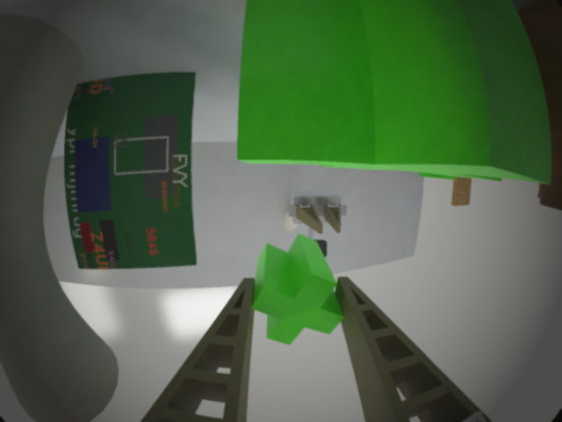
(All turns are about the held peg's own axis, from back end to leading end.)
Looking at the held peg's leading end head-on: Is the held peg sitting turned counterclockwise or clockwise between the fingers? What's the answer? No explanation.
Counterclockwise

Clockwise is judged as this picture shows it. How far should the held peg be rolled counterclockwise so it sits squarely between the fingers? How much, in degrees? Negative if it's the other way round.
+26

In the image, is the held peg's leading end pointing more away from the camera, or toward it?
Away

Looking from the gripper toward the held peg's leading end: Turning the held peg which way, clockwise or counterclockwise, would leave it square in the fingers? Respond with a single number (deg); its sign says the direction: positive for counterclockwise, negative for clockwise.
+26
